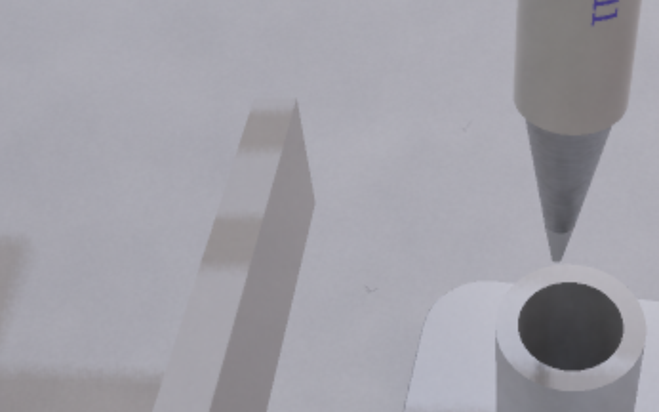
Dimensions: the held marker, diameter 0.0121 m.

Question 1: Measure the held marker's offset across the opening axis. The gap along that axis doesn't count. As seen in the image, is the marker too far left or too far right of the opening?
Too far left
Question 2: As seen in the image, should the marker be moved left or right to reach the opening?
Right
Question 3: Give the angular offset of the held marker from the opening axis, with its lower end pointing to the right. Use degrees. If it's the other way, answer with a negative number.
-1
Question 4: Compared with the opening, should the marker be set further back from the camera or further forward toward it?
Further forward
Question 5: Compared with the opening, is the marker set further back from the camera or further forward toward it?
Further back
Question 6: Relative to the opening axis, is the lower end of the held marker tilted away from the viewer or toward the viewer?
toward
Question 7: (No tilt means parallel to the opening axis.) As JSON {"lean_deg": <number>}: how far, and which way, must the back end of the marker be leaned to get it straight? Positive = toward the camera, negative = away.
{"lean_deg": 5}
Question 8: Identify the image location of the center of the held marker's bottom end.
(556, 258)
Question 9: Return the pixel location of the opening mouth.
(570, 325)
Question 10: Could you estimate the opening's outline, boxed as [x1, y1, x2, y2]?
[517, 282, 623, 371]
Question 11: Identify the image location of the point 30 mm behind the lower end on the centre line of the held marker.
(573, 61)
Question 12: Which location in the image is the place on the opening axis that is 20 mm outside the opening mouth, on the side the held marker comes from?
(577, 221)
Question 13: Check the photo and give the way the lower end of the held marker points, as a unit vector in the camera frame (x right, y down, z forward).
[-0.01, 0.71, 0.70]
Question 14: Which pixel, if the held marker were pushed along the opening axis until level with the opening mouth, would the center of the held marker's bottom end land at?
(555, 288)
